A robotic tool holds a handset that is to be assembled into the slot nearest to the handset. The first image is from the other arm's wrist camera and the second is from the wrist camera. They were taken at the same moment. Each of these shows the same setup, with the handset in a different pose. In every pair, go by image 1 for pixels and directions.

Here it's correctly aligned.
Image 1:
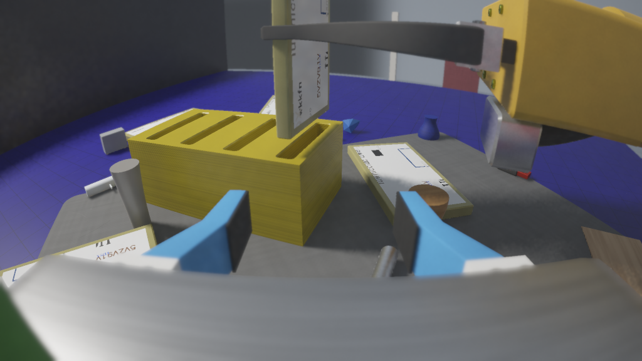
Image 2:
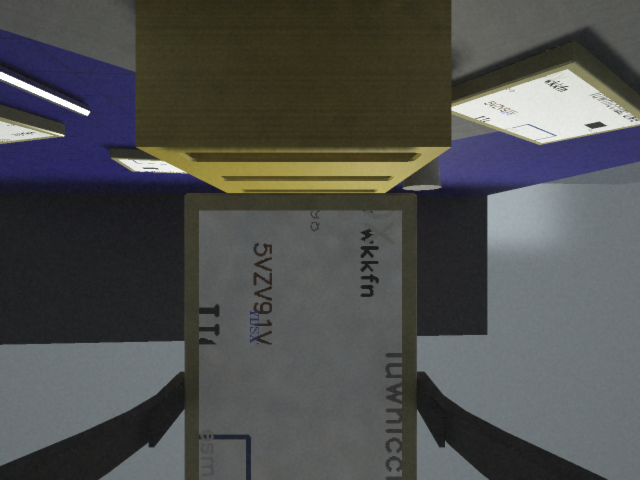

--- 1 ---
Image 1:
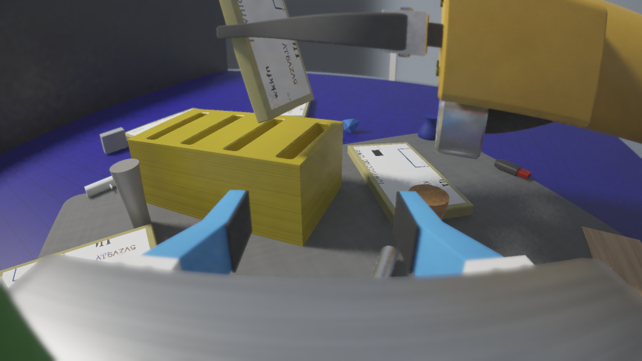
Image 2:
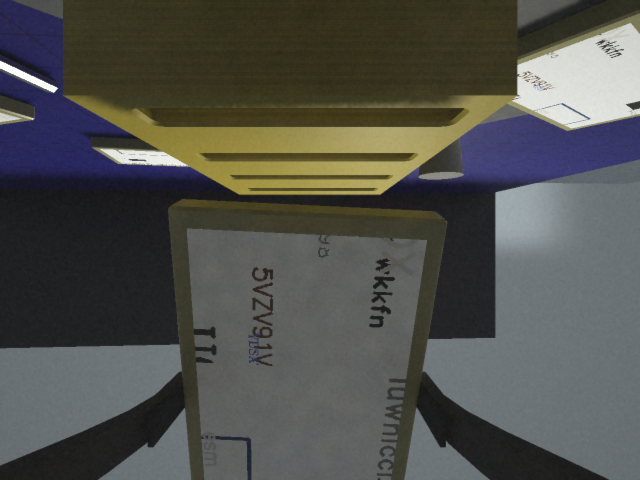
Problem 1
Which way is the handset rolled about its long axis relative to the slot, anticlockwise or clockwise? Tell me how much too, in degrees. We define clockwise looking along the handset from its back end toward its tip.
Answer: 0°
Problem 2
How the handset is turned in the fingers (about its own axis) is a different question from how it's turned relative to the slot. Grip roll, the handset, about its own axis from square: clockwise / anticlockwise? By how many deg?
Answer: 0°
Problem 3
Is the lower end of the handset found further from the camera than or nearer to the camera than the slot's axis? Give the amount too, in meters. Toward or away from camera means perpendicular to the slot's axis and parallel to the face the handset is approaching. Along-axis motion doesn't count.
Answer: 0.0033 m further
